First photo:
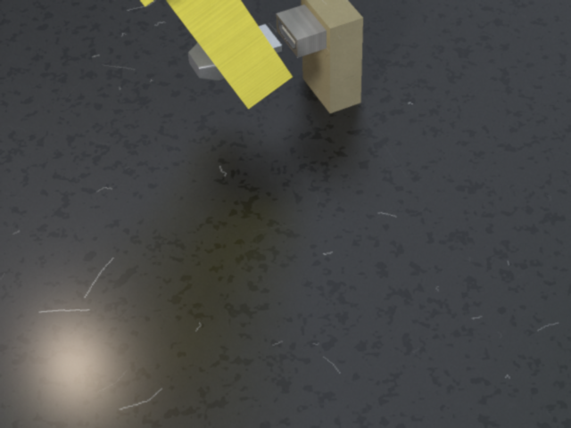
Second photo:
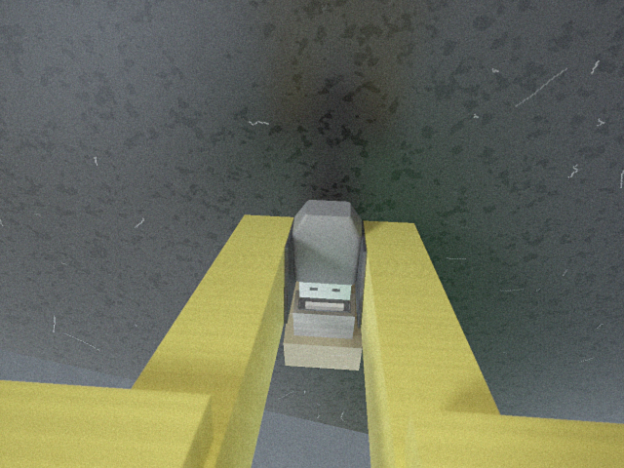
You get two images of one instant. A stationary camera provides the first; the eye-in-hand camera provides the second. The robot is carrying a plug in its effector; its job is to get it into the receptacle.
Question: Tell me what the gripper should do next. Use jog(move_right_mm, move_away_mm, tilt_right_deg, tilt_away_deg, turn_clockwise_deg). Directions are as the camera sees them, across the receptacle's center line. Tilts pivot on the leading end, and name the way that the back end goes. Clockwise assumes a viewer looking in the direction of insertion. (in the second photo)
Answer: jog(0.0, 0.1, 0, 0, 0)
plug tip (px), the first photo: [274, 39]
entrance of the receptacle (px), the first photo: [286, 35]
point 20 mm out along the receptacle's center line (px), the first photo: [237, 51]
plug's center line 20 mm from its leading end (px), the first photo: [224, 55]
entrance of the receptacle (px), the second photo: [324, 303]
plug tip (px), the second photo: [325, 292]
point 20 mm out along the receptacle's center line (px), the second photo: [326, 257]
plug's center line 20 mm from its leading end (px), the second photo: [326, 244]
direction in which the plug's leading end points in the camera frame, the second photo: [0.00, 0.70, 0.71]
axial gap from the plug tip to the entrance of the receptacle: 5.2 mm
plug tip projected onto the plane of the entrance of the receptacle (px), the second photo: [324, 303]
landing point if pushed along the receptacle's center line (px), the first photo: [286, 35]
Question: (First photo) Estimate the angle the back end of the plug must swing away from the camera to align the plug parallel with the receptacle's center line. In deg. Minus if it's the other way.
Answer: 0
